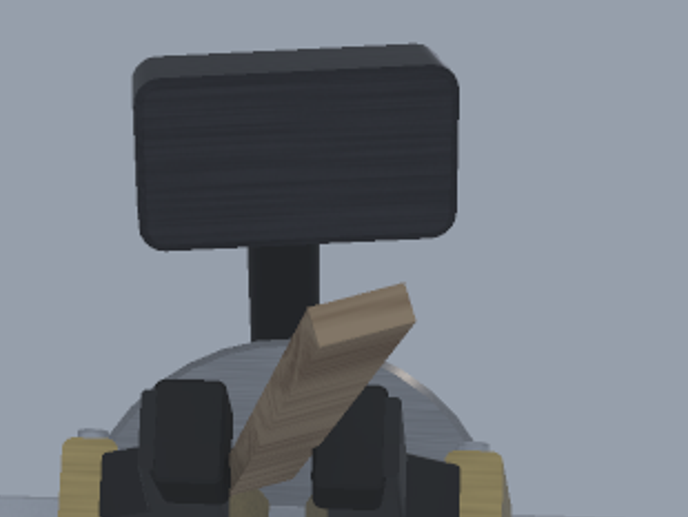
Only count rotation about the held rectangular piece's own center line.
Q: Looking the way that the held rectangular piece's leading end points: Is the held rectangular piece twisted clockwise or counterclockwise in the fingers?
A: Clockwise

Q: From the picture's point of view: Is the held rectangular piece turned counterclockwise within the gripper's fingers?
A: Yes

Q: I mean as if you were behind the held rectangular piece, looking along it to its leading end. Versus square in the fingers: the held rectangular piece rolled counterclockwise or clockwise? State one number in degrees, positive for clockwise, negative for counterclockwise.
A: 19

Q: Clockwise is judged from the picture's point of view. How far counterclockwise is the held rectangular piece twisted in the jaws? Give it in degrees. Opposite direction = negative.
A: 19
